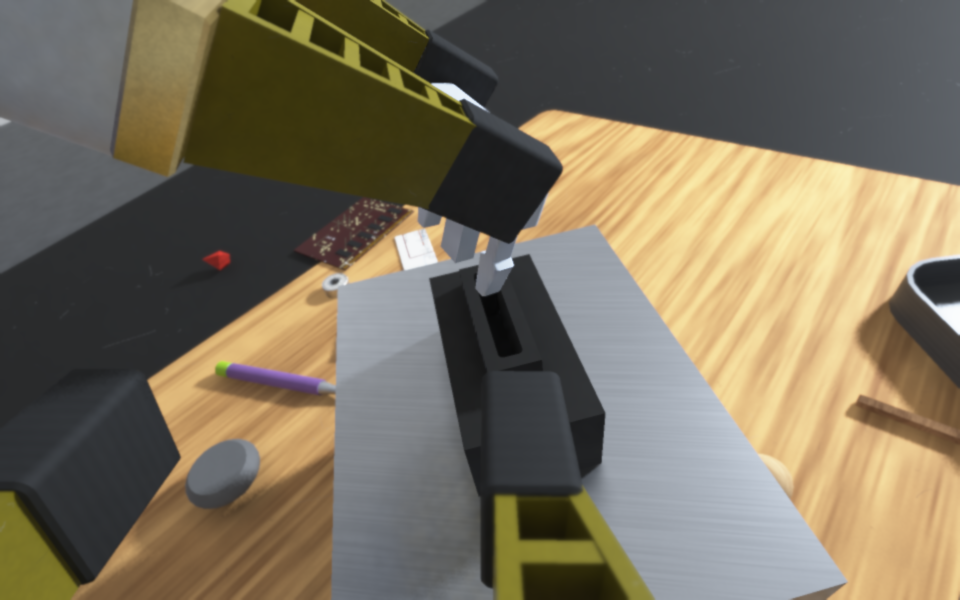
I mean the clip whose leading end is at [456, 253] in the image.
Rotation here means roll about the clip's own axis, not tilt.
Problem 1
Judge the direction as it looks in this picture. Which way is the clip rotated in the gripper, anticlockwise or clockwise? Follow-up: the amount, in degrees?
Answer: anticlockwise, 24 degrees
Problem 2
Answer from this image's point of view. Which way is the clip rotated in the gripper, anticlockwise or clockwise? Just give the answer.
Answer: anticlockwise
